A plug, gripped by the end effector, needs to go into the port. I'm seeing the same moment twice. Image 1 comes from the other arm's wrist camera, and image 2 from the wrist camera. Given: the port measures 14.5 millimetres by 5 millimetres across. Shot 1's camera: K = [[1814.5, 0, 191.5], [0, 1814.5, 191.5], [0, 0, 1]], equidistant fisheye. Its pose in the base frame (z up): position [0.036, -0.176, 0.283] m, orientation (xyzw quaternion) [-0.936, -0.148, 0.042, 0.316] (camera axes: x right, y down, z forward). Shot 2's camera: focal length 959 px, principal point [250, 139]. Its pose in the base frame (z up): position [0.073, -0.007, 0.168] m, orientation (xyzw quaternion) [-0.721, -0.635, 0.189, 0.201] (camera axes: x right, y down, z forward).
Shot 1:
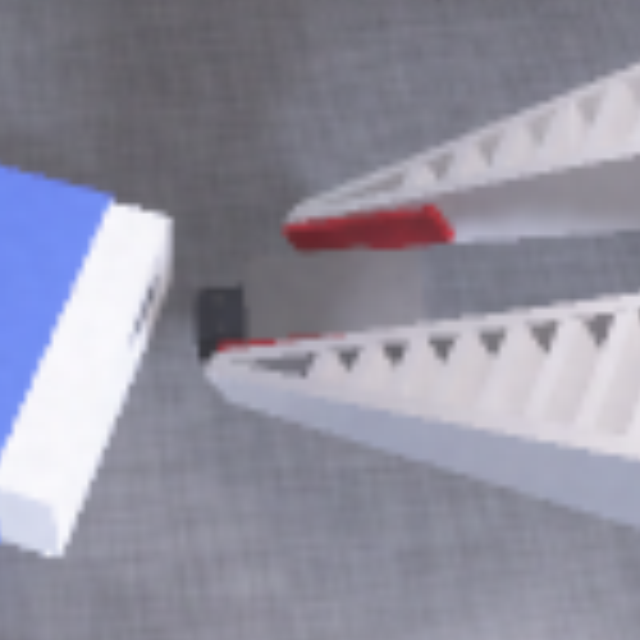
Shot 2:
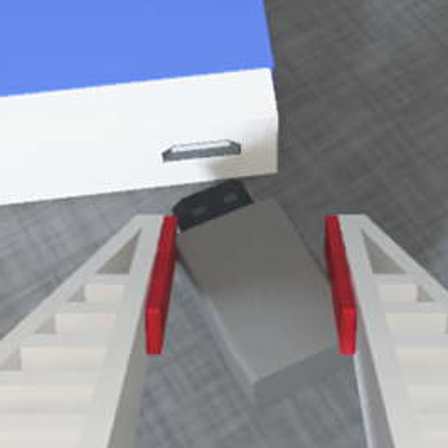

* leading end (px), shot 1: [197, 323]
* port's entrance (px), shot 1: [144, 308]
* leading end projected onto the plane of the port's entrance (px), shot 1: [144, 308]
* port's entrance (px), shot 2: [201, 150]
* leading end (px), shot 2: [206, 195]
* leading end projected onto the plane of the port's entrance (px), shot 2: [201, 150]
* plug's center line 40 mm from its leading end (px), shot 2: [306, 371]
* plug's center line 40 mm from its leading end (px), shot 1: [422, 301]
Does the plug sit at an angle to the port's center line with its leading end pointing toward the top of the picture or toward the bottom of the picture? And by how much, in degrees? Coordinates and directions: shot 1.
down, 21 degrees
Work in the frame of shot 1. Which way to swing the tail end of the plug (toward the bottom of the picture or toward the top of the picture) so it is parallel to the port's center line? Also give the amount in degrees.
down, 21 degrees
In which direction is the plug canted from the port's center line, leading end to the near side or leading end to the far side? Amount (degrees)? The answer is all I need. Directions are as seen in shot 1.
near side, 2 degrees
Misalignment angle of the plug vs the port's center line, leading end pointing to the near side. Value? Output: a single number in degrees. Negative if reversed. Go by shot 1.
2
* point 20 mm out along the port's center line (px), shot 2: [211, 244]
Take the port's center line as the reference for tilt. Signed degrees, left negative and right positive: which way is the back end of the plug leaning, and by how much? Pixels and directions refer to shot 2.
+19°
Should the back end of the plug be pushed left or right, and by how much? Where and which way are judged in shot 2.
Left, 19°
